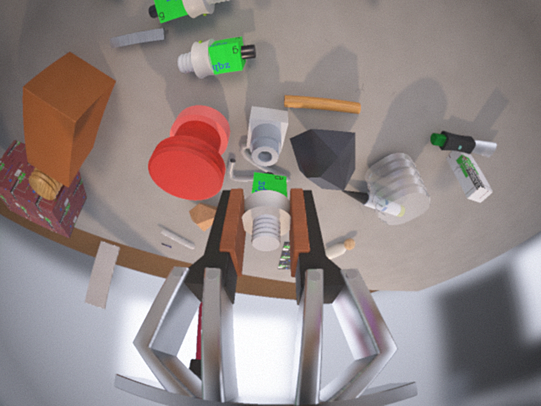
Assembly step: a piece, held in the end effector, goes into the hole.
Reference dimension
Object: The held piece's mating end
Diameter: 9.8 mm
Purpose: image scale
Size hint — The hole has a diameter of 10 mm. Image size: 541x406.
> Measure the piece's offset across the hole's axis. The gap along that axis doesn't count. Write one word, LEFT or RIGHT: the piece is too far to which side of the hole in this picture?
RIGHT
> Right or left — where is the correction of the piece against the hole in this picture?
Left
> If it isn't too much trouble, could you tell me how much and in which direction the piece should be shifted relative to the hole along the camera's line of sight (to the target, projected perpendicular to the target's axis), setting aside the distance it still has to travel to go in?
2.6 mm away from the camera
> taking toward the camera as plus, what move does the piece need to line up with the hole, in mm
-2.6 mm
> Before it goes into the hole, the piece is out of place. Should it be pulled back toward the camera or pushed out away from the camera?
Pushed out
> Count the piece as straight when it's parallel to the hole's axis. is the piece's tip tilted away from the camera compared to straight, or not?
yes
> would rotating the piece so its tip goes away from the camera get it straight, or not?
no
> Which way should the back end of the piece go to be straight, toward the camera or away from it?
Away from the camera, by 9°.
